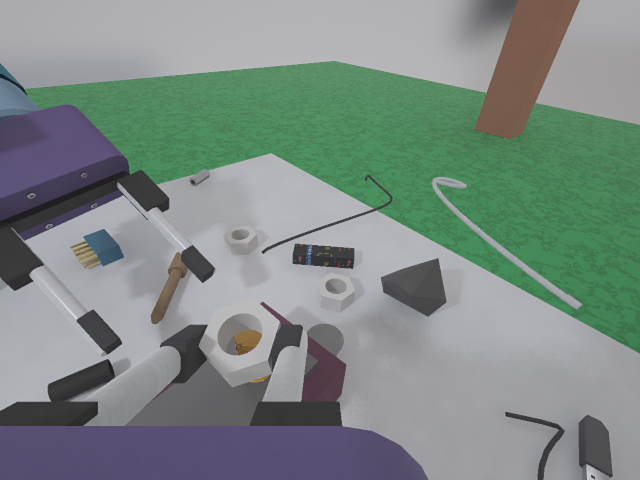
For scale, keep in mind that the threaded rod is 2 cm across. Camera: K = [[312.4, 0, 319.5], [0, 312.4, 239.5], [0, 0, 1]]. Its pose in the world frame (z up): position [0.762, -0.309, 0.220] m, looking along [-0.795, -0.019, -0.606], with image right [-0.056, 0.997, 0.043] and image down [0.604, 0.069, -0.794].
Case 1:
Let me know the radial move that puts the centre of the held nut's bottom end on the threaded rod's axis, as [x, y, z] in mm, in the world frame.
[-15.6, -1.6, 0.0]
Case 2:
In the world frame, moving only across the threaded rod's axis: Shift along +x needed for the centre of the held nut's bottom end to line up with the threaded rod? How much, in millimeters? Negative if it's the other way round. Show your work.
Move right ≈ 3.9 mm, along [-0.35, 0.94, 0.00]
Move to the far side ≈ 15.1 mm, along [-0.94, -0.35, 0.00]
x: 3.9 × -0.35 + 15.1 × -0.94 = -15.6 mm
So: -15.6
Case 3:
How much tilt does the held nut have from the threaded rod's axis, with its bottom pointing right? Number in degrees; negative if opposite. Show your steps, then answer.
Bottom at (246, 348)
10 mm back along its center line: (243, 340)
If it were straight, that would be at (244, 336)
The difference has a component of 2.1 px left
At about 2.21 px/mm, that's 2.1 / 2.21 = 1.0 mm
Its tail end leans asin(1.0 / 10) = 6° that way, so its bottom points right
So: 6
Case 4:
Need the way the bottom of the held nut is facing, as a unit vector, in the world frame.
[-0.18, 0.03, -0.98]
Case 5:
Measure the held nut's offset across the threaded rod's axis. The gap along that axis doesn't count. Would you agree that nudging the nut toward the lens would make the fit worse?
Yes
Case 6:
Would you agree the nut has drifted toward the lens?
Yes
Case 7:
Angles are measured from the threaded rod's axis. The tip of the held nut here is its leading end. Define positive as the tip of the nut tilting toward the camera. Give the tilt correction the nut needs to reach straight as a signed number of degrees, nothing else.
9
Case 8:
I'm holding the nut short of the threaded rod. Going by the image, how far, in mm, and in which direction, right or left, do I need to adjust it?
3.9 mm, right
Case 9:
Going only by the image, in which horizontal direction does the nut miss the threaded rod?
Leftward
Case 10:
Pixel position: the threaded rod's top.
(251, 330)
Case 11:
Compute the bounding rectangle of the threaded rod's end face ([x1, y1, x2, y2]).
[234, 316, 268, 344]
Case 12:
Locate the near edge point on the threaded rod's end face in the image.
(254, 344)
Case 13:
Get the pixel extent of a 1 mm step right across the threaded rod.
1.9
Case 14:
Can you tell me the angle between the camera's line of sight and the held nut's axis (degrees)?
26
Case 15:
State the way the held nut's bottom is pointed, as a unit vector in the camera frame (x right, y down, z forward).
[0.00, 0.67, 0.74]
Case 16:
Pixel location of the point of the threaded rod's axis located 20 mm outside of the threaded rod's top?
(248, 305)
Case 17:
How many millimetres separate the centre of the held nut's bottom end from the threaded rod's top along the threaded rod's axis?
6.2 mm
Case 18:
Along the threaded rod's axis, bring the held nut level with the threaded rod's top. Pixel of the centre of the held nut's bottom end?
(247, 356)
